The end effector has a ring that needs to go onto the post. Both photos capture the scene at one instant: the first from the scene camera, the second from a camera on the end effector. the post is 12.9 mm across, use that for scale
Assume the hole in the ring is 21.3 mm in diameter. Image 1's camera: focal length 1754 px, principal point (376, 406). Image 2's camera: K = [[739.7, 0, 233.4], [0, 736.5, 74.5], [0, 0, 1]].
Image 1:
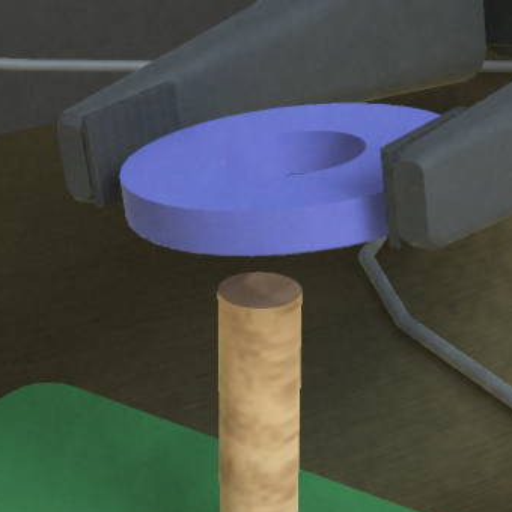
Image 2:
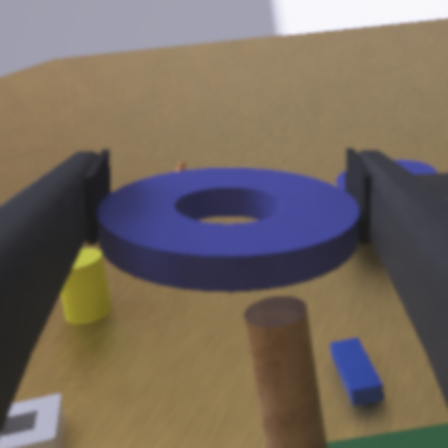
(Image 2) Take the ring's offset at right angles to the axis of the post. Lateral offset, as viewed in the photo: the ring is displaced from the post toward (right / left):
Left
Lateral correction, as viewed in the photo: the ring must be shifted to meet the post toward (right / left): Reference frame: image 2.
Right
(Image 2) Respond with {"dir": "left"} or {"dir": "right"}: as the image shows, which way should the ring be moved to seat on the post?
{"dir": "right"}
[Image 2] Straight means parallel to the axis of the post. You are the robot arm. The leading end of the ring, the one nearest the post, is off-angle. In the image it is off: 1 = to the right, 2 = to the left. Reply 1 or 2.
2
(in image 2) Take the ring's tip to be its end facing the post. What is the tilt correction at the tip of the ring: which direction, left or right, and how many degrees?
Right, 8.6°
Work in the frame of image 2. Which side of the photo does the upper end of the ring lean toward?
The right.
